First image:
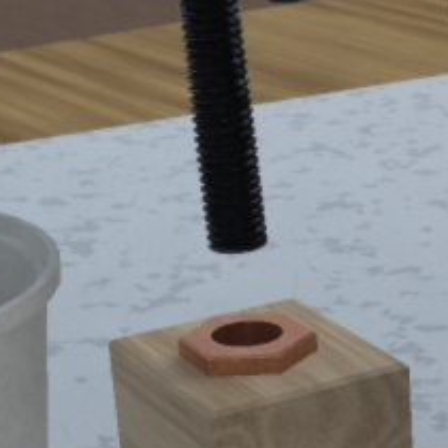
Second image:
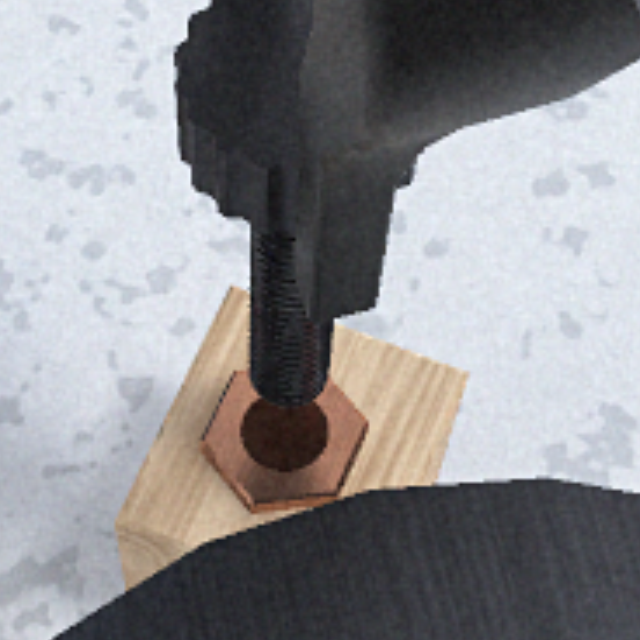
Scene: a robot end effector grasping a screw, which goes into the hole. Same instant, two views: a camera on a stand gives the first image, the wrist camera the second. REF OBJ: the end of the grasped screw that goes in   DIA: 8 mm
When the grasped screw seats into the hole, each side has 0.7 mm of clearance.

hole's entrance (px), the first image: (247, 333)
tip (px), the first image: (238, 245)
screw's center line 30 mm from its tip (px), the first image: (210, 12)
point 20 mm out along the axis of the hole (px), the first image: (235, 187)
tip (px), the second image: (289, 374)
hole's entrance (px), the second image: (284, 430)
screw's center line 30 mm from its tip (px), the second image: (297, 191)
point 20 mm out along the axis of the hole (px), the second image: (291, 339)
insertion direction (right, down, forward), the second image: [0.06, 0.34, 0.94]
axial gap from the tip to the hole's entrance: 0.012 m
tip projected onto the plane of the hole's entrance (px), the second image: (285, 427)
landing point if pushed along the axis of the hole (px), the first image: (245, 332)

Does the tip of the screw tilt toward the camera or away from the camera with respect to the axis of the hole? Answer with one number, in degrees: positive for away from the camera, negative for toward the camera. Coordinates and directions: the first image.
-1

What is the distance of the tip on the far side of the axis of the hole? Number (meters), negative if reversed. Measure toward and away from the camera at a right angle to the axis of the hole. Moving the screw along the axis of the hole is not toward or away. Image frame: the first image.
0.000

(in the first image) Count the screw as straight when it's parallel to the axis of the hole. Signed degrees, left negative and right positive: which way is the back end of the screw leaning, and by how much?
-2°

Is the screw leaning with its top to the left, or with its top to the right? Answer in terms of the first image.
Top to the left

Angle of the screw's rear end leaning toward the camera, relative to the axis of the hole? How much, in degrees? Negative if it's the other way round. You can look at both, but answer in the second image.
-2

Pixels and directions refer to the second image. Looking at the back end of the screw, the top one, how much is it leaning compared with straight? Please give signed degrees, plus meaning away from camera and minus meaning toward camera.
+2°
